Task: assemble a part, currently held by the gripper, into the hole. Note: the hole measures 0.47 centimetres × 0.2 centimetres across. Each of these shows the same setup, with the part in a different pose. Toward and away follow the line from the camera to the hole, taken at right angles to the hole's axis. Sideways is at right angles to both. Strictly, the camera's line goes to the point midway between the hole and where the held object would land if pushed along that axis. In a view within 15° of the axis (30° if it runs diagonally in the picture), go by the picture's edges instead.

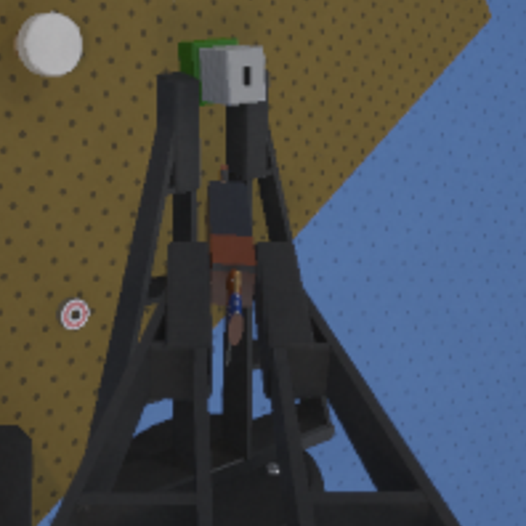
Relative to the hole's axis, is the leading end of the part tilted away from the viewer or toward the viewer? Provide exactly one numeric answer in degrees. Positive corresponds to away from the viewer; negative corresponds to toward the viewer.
24
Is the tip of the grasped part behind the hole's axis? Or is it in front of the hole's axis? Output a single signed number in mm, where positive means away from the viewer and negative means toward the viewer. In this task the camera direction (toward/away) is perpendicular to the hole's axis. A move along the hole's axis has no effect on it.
-12.2
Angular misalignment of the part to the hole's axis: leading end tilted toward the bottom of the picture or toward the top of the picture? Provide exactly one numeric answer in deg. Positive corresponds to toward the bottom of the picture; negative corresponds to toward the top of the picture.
-23
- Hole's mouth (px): [247, 76]
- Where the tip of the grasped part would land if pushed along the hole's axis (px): [186, 160]

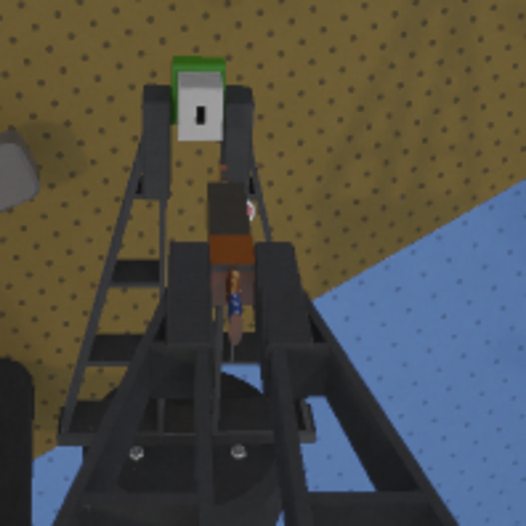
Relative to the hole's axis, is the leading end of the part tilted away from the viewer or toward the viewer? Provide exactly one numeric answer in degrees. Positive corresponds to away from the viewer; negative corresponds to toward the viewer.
-3
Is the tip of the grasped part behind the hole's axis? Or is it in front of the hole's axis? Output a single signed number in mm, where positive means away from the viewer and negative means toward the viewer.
6.5
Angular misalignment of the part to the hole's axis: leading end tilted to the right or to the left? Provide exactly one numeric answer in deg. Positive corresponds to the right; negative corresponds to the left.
2
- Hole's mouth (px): [200, 115]
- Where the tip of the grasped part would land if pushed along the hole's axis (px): [217, 137]

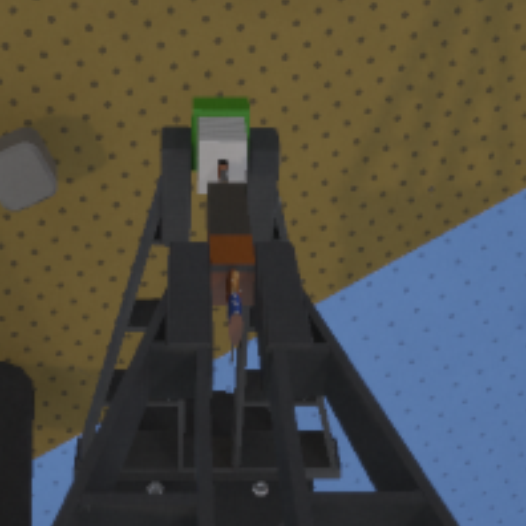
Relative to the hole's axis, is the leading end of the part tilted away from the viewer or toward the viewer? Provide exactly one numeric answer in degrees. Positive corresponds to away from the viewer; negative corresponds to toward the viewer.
0
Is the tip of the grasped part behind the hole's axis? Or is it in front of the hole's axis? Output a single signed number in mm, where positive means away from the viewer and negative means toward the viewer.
0.0
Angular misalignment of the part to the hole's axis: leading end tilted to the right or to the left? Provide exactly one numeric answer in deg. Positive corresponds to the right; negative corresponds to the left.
0
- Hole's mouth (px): [222, 169]
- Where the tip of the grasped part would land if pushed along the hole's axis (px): [222, 169]

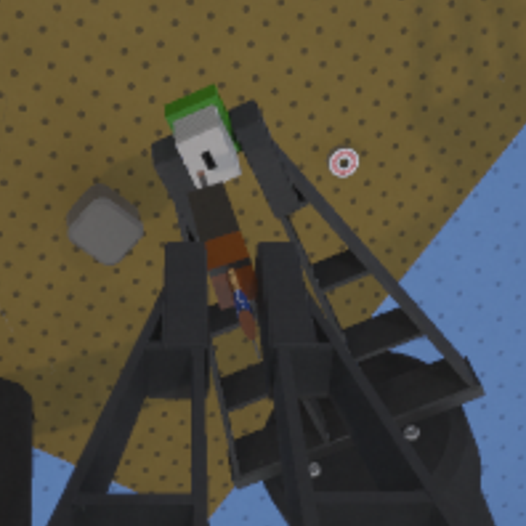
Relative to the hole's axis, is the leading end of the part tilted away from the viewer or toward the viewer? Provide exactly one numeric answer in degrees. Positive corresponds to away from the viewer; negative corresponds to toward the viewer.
1
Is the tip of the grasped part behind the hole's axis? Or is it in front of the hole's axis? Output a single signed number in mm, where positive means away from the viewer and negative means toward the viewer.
1.7
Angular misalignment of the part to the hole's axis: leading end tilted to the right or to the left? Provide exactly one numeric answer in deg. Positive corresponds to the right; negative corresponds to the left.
-4
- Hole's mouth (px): [209, 160]
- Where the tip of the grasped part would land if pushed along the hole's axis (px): [201, 168]

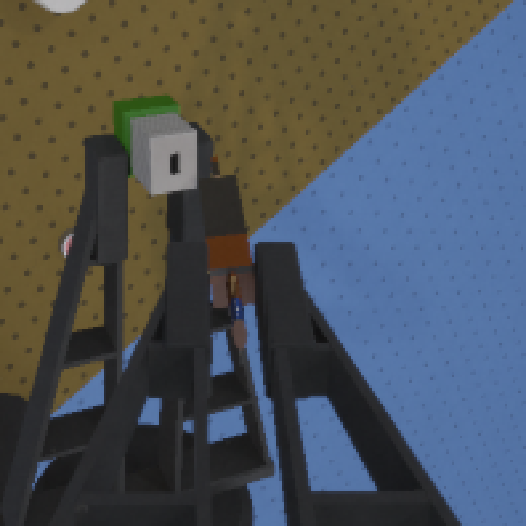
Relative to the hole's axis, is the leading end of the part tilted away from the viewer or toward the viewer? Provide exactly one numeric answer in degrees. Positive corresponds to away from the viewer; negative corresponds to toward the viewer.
7
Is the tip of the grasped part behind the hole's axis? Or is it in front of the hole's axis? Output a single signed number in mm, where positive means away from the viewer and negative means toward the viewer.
7.3
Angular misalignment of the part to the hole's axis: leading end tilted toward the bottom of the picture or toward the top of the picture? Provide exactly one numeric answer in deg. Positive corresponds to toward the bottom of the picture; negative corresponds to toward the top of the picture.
-19
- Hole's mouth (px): [174, 164]
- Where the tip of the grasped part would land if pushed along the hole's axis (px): [213, 163]

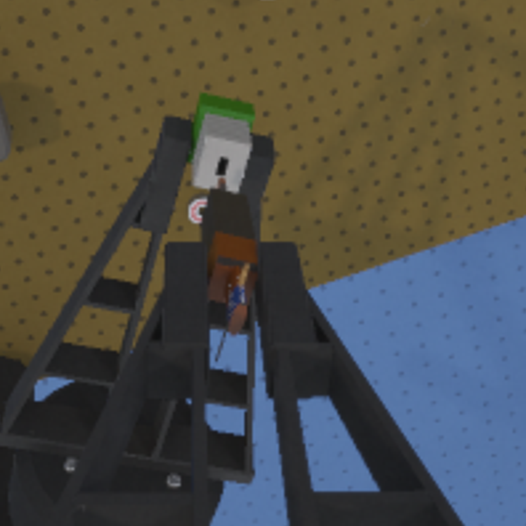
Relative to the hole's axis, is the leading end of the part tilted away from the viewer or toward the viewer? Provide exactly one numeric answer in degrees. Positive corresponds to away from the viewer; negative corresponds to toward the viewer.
5
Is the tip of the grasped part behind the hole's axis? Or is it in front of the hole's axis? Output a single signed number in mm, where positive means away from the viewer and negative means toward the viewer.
0.8
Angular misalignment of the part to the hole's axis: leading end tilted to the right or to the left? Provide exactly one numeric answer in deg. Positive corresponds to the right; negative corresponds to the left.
-1
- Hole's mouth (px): [222, 166]
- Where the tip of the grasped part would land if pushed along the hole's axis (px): [218, 170]
